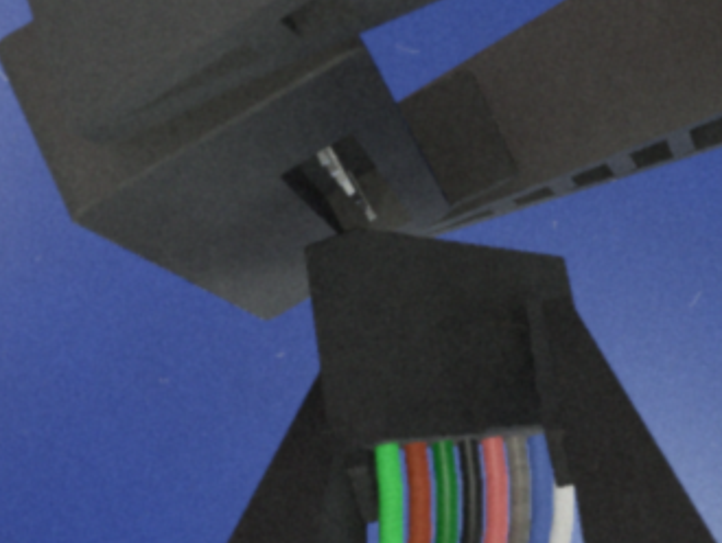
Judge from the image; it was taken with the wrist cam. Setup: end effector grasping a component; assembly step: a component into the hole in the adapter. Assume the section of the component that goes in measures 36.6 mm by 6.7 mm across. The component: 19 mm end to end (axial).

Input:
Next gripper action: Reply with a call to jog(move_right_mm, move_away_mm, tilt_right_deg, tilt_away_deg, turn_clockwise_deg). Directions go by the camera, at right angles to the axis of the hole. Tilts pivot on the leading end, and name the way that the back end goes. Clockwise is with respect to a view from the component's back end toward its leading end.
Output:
jog(-5.5, -7.8, 20, 1, 29)

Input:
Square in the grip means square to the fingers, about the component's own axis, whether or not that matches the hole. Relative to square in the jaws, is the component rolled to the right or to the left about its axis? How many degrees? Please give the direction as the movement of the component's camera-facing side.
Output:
left, 29°
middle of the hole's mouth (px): (354,200)
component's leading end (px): (445,250)
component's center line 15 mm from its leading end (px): (472,399)
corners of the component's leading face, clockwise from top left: (303,245), (357,225), (564,255), (515,270)
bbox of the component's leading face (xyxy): [303, 225, 564, 270]
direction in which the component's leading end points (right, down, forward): [-0.16, -0.90, 0.40]
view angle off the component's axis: 78°
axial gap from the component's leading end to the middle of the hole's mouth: 7.3 mm
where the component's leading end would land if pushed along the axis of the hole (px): (411,191)
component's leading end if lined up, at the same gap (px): (389,264)
